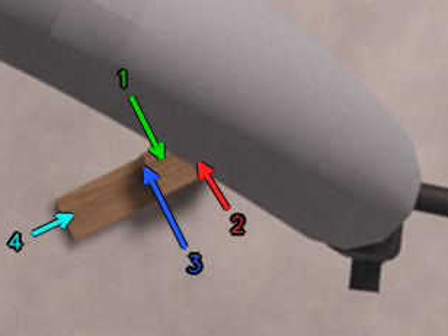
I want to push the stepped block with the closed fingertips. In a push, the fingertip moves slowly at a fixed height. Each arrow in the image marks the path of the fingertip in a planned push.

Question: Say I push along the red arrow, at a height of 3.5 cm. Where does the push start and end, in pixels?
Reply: From (226, 207) to (200, 164)

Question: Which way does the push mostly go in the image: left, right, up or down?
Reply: up

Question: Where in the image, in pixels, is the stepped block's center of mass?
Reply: (160, 171)

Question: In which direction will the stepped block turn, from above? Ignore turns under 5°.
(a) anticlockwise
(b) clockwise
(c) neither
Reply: a
